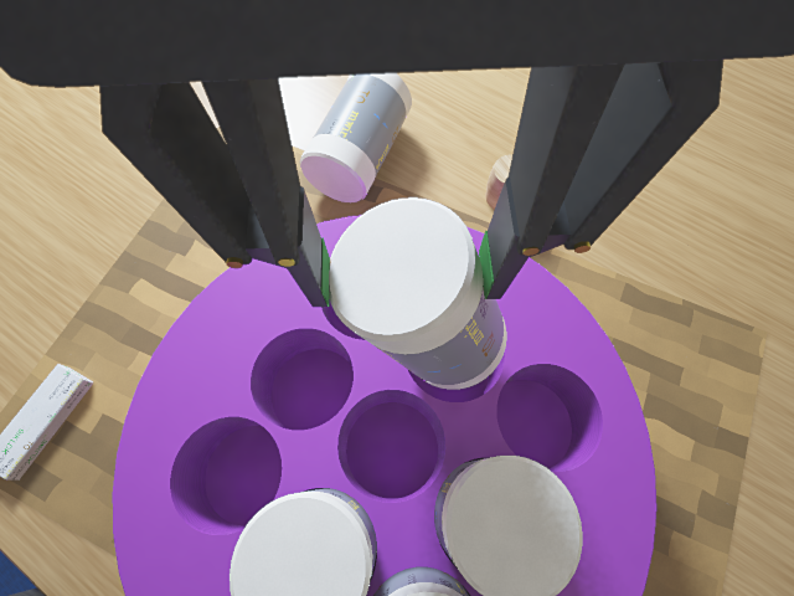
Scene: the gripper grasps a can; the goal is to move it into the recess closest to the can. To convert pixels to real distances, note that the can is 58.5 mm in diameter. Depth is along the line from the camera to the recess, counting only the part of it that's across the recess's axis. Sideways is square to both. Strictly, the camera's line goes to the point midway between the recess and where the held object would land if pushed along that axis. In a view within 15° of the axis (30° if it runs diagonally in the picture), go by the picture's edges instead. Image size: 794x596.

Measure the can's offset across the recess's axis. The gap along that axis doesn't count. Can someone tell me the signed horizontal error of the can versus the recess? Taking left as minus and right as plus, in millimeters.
-3.2 mm

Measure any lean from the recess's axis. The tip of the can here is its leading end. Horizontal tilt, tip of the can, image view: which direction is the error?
Right

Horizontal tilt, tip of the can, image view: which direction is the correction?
Left

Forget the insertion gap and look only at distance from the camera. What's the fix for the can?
Move it toward the camera.

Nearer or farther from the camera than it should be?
farther
